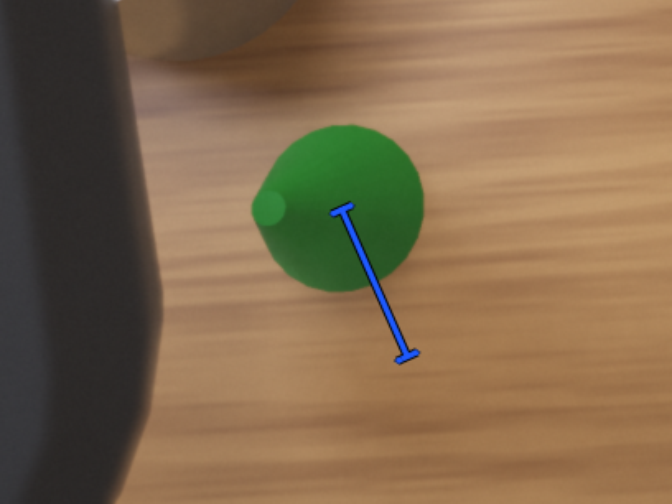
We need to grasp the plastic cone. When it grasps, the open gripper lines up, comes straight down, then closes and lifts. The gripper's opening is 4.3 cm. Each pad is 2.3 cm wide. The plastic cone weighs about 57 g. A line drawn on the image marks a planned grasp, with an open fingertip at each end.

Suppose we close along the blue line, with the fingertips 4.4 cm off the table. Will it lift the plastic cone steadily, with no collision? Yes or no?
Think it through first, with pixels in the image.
Open fingertips: (341, 209) and (407, 356)
Way in: a finger hits the plastic cone at (264, 195).
Answer: No
